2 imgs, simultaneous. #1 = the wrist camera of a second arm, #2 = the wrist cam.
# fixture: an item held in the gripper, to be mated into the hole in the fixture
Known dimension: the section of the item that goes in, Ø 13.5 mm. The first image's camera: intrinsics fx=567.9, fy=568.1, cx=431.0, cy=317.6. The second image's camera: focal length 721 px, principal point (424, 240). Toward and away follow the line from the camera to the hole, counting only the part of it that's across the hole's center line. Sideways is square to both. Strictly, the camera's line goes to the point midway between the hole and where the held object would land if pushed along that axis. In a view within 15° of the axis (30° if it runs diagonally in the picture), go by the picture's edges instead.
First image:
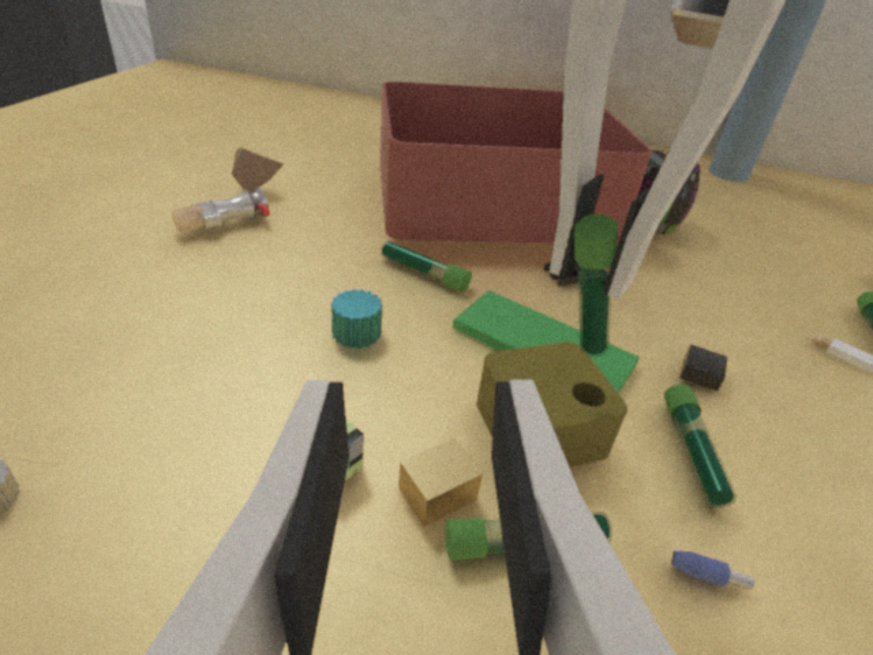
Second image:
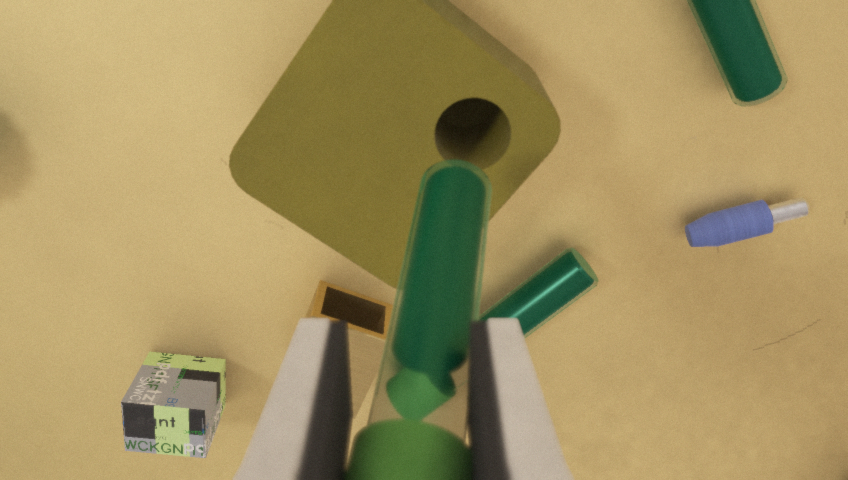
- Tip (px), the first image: (594, 347)
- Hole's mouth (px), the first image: (588, 394)
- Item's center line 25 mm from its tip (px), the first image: (594, 310)
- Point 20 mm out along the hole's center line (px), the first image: (599, 364)
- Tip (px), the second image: (456, 185)
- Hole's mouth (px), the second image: (472, 135)
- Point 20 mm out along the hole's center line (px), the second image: (478, 168)
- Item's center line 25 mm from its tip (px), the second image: (440, 281)
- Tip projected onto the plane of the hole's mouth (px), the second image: (451, 136)
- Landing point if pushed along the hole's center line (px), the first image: (580, 390)
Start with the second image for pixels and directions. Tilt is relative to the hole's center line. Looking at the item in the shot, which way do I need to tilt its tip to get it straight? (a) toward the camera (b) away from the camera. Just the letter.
b
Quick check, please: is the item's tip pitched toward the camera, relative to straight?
Yes
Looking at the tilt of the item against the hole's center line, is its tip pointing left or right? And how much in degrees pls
Right, 10°
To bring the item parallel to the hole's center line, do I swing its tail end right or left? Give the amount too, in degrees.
Right, 10°
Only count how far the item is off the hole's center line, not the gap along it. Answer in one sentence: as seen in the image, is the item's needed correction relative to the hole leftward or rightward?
Its needed correction is rightward.
